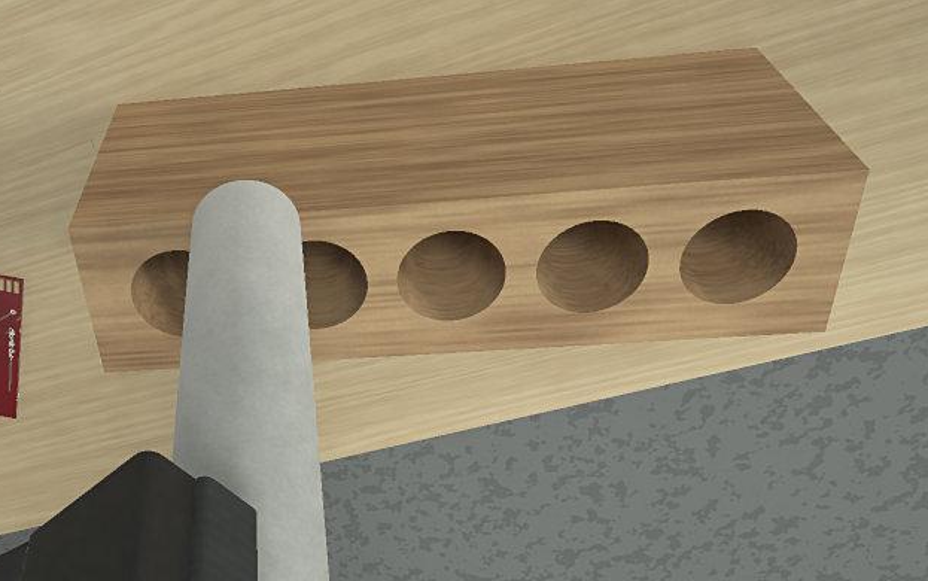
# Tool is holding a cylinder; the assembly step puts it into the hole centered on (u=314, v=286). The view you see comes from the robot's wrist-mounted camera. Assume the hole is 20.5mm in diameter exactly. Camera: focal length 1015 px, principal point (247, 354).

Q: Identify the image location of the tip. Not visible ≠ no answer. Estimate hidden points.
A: (246, 228)
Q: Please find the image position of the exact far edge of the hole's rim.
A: (310, 328)
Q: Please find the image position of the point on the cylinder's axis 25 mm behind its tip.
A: (245, 306)
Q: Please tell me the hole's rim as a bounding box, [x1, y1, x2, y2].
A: [262, 240, 367, 328]
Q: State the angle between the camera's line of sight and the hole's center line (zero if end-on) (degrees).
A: 33.3
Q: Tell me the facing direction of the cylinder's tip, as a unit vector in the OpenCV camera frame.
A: [0.00, -0.61, 0.79]
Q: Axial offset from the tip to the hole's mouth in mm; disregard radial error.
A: 3.2 mm
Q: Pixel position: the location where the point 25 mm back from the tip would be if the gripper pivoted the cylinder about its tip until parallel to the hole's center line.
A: (236, 305)
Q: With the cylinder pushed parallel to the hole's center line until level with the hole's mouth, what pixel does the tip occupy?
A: (247, 220)
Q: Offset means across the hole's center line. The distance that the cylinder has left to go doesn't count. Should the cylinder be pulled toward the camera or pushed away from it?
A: pushed
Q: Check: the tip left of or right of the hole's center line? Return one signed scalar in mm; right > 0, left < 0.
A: -13.6
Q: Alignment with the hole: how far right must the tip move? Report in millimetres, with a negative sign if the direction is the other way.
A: +13.6
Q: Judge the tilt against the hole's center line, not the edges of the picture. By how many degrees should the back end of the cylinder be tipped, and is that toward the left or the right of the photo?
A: 3.5°, toward the left.
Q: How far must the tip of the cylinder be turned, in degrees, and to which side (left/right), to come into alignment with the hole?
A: 3.5 degrees, right
